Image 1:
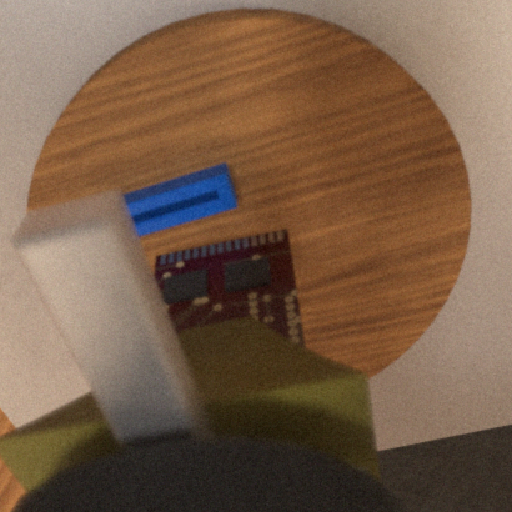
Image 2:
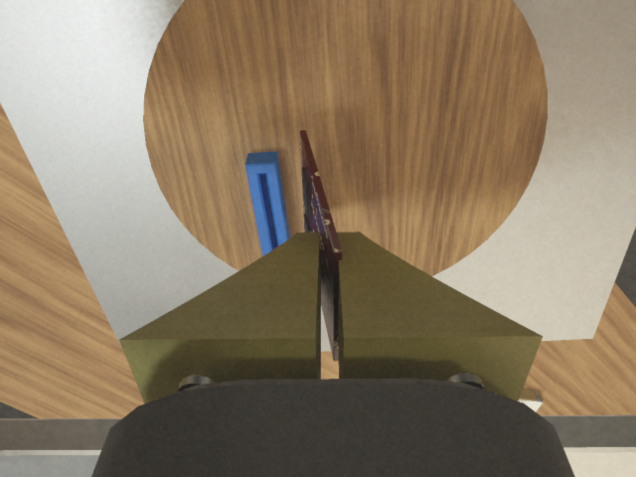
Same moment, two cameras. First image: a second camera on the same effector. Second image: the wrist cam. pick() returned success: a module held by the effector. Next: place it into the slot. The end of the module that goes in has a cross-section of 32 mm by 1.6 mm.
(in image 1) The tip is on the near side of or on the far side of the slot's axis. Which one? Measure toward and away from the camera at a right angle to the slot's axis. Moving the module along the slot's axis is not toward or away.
far side
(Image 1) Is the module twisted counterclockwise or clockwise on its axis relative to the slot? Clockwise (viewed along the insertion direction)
clockwise
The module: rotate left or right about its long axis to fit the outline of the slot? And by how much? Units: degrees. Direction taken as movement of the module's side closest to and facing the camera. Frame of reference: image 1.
3° left
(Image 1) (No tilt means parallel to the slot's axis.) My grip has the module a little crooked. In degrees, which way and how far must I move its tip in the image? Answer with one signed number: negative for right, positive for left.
-2°
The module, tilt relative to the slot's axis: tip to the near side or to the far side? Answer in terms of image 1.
near side
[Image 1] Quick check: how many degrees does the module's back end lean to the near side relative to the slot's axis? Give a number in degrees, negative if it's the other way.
-9
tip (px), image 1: (221, 244)
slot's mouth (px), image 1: (151, 215)
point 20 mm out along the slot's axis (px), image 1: (141, 260)
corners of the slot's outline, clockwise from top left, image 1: (85, 231), (216, 191), (219, 199), (89, 238)
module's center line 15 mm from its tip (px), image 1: (221, 287)
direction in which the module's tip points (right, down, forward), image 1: [-0.01, -0.74, 0.68]
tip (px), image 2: (304, 182)
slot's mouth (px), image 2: (270, 222)
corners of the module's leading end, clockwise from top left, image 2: (299, 130), (305, 129), (309, 227), (304, 228)
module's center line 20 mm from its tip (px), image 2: (315, 225)
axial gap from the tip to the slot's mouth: 0.7 mm
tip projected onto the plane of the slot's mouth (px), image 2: (305, 181)
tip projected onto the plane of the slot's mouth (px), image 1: (221, 242)
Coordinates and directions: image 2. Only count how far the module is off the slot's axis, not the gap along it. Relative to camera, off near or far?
Near
